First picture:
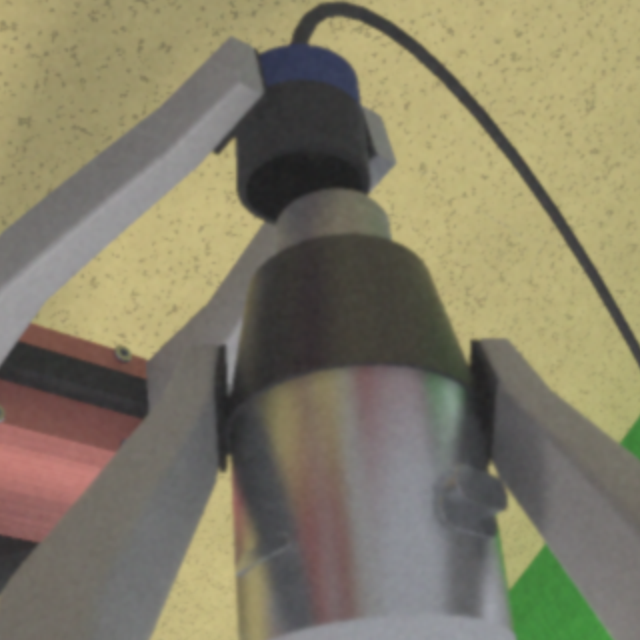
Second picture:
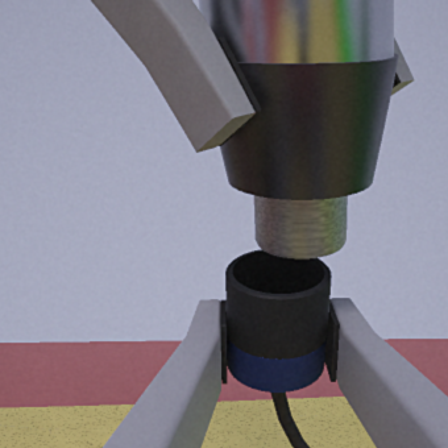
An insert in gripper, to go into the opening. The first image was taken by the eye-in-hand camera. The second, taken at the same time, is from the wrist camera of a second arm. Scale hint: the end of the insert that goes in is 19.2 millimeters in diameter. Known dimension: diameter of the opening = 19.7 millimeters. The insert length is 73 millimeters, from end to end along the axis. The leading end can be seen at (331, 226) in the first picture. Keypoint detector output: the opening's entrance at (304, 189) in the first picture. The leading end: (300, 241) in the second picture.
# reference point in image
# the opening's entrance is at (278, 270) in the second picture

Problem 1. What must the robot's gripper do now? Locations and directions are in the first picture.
Tilt the insert's tail end 3.9 degrees farther from the camera, pivoting on its leading end. Shift the insert 4.1 mm left and 2.4 mm closer to the camera. Then push it straight in.
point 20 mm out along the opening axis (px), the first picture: (311, 288)
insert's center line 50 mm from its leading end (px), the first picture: (362, 500)
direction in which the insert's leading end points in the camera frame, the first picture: [-0.05, -0.88, 0.48]
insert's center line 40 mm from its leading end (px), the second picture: (298, 49)
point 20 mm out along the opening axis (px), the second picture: (280, 182)
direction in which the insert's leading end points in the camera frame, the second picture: [0.06, 0.85, 0.52]
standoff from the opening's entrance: 6.4 mm
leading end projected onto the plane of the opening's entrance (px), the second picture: (299, 268)
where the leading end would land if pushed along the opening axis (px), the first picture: (329, 196)
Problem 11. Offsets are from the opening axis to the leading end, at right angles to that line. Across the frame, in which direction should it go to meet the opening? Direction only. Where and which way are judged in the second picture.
left
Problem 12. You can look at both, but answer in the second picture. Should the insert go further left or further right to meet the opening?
left
